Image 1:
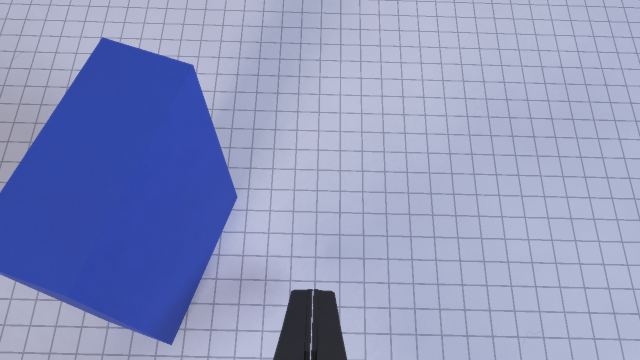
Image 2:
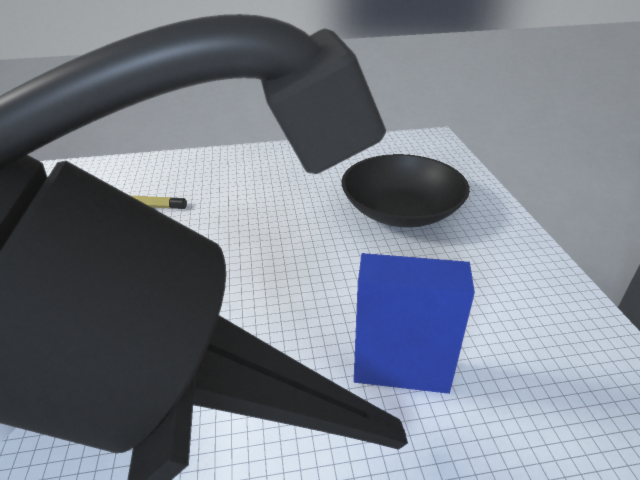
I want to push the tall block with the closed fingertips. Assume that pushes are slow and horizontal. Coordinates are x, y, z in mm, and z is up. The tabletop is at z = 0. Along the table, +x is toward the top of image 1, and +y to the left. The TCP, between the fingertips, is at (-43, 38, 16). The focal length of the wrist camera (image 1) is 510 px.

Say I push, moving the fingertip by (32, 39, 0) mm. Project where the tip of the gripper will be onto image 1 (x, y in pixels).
(191, 197)

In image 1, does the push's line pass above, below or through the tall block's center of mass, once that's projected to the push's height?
Above it

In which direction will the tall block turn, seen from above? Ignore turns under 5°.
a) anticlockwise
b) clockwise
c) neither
a
